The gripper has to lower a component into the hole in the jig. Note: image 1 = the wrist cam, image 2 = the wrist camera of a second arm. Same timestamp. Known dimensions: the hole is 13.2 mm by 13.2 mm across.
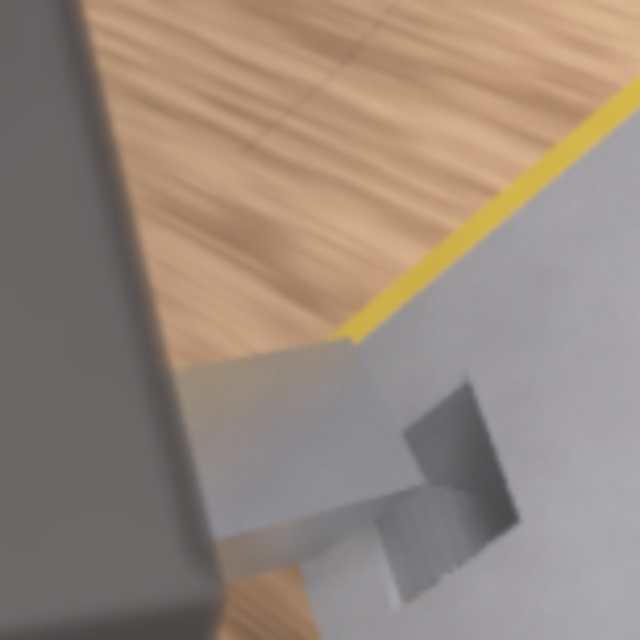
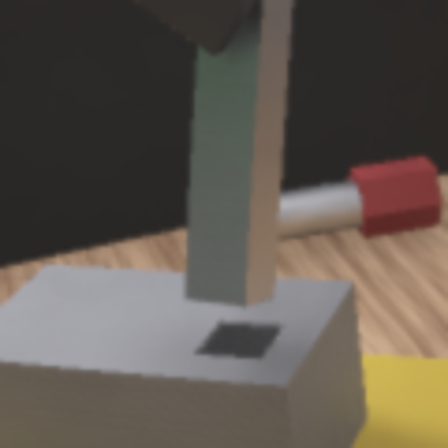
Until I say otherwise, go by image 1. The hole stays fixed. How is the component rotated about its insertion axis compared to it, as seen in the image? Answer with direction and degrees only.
clockwise 4 degrees

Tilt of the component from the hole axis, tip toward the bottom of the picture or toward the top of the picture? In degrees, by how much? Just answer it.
16° up

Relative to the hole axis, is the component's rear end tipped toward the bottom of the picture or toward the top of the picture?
down

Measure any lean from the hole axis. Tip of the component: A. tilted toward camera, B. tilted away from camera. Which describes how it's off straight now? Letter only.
B

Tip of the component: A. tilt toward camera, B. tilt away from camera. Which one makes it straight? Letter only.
A

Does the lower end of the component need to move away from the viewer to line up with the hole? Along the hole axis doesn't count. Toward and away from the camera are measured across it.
no

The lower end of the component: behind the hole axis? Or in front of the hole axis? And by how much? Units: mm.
1.6 mm behind
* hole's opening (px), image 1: (429,492)
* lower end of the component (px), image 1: (333,448)
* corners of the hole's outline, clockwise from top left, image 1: (351,466), (463,378), (514,519), (397,603)
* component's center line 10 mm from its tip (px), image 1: (252,468)
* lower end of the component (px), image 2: (230,299)
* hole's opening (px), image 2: (240,339)
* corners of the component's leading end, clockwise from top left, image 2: (184,300), (215,292), (274,299), (245,307)
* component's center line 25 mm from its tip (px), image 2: (236,168)
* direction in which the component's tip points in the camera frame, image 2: [-0.07, 0.99, 0.11]
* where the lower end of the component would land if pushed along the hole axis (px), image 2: (236,344)
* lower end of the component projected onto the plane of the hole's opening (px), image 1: (420,468)
